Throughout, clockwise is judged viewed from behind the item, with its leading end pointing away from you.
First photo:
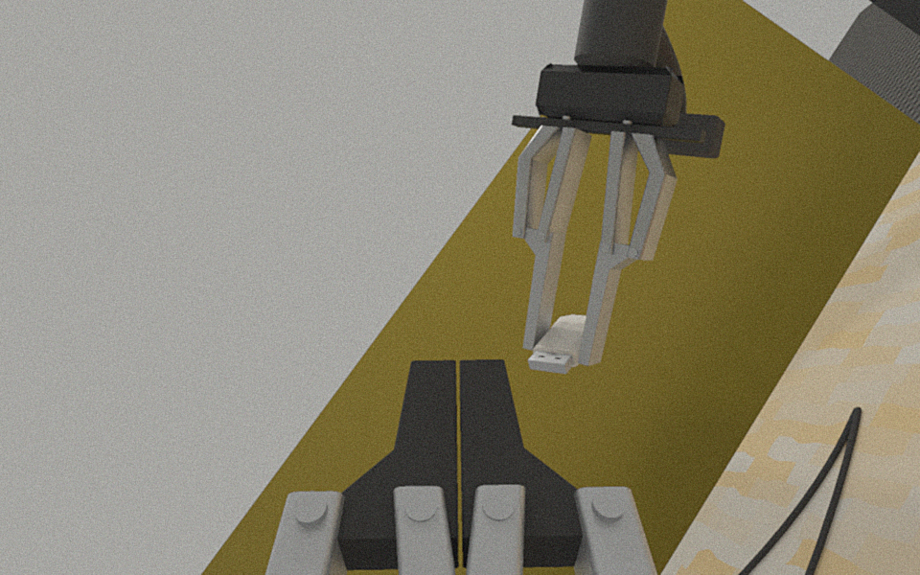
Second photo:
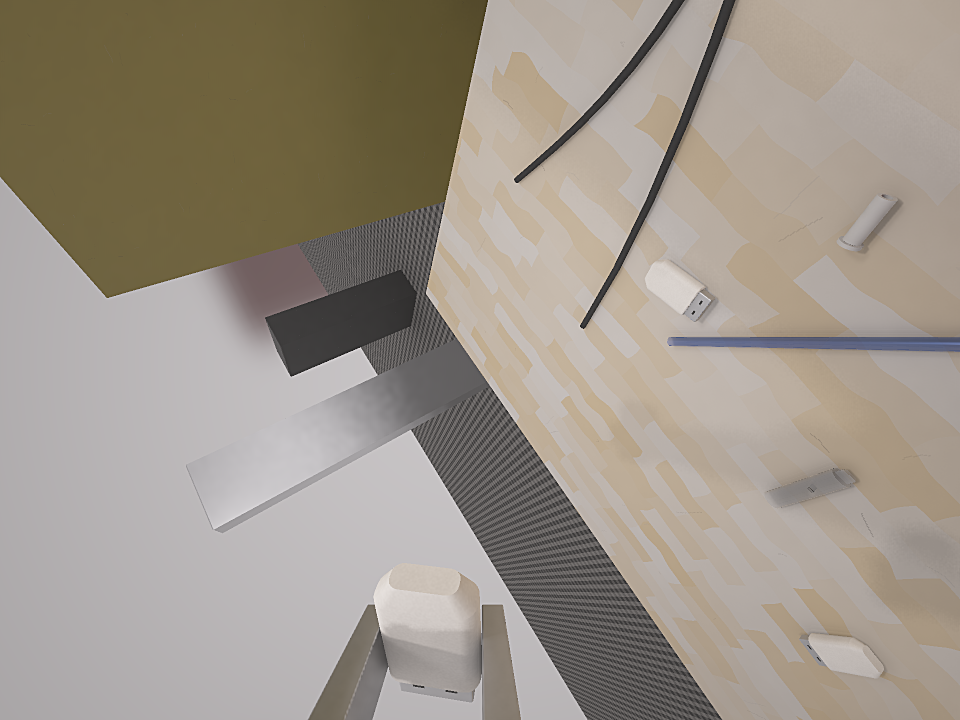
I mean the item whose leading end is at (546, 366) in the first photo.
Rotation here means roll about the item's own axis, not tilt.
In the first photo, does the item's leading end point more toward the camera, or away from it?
toward
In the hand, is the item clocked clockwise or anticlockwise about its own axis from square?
clockwise
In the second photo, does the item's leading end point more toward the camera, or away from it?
away
